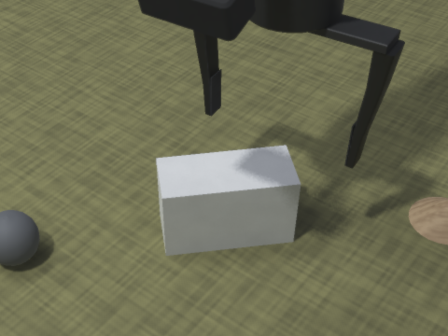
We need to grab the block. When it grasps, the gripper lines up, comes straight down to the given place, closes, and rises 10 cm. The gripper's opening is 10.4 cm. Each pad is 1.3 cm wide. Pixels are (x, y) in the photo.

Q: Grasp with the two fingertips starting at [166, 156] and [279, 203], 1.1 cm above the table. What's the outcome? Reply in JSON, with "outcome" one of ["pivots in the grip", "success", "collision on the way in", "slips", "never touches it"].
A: {"outcome": "collision on the way in"}
